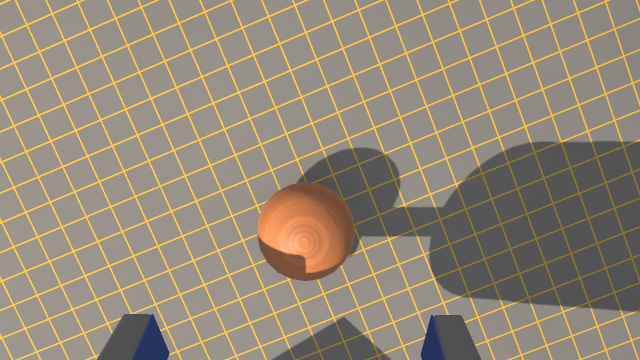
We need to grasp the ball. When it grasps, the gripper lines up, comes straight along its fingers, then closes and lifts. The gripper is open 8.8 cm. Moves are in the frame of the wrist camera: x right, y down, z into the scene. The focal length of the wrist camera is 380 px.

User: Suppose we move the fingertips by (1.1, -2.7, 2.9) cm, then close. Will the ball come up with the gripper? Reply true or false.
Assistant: true

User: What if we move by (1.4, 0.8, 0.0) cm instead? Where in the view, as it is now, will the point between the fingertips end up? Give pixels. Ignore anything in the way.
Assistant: (335, 358)

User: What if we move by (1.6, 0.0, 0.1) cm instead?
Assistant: (340, 333)

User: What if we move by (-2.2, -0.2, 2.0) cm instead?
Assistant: (241, 309)

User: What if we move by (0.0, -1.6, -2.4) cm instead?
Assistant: (287, 313)

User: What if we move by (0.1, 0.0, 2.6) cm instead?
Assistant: (299, 308)
